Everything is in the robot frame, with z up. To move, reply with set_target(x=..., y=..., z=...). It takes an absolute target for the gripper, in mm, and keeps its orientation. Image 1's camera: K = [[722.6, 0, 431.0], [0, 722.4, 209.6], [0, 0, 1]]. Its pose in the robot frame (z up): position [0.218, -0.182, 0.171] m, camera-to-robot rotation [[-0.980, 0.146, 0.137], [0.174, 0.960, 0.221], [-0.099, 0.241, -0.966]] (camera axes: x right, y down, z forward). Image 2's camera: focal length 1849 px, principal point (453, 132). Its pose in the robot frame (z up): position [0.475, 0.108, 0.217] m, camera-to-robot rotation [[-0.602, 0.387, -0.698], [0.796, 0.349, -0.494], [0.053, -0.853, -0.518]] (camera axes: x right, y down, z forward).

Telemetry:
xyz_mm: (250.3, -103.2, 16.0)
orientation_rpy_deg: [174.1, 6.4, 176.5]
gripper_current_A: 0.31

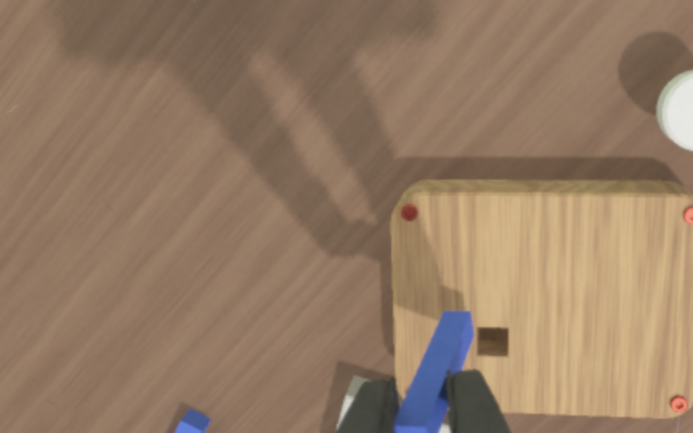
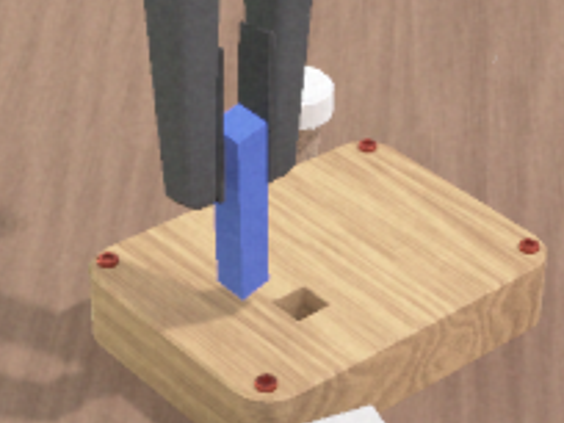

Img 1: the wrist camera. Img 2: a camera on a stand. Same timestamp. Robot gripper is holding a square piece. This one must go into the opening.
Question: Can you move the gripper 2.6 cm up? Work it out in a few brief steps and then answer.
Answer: Now at (250.3, -103.2, 16.0)
Move by (0.0, 0.0, 26.0)
x: 250.3 + 0.0 = 250.3
y: -103.2 + 0.0 = -103.2
z: 16.0 + 26.0 = 42.0
Answer: set_target(x=250.3, y=-103.2, z=42.0)
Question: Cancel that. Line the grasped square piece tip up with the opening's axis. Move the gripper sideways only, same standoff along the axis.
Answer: set_target(x=242.5, y=-94.0, z=16.0)
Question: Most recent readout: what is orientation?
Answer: [174.1, 6.4, 176.5]
